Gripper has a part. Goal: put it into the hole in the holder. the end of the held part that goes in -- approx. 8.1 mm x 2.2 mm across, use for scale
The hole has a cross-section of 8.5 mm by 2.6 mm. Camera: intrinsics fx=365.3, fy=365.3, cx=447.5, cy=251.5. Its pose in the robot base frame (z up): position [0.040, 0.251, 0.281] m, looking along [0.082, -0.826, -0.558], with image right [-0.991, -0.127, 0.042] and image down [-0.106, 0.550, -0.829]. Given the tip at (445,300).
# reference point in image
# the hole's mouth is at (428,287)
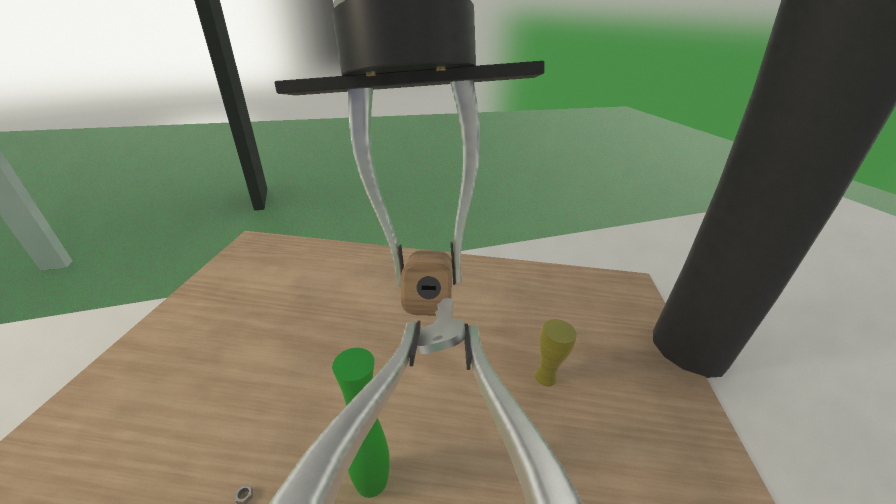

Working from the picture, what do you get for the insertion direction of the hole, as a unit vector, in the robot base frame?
[0.09, -0.93, -0.36]

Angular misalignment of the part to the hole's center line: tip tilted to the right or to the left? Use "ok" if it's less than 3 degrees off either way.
ok

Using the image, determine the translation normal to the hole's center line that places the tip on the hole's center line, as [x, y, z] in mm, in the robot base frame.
[10.1, 2.2, -3.3]

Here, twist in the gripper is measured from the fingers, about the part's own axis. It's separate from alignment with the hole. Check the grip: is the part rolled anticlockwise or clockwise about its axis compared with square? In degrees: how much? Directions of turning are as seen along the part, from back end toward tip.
Anticlockwise, 20 degrees

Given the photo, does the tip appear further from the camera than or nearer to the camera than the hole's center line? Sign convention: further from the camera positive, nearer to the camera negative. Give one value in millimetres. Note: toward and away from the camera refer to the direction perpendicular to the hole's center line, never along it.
-4.5

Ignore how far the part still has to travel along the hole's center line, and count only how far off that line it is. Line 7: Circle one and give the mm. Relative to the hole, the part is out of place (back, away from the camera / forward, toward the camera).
Forward, toward the camera, 4.5 mm

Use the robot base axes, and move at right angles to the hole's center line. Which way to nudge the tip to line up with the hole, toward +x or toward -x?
+x

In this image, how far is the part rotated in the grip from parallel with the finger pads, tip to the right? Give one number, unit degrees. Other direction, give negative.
2

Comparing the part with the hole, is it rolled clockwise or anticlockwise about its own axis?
Anticlockwise
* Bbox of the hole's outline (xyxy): [421, 285, 436, 290]
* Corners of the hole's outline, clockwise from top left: (421,285), (436,285), (436,290), (421,289)
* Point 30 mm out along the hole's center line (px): (424,306)
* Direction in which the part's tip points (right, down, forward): [0.04, -0.20, 0.98]
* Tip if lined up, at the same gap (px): (424,306)
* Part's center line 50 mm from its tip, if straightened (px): (442,348)
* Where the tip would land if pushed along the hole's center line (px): (446,282)
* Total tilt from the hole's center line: 2 degrees
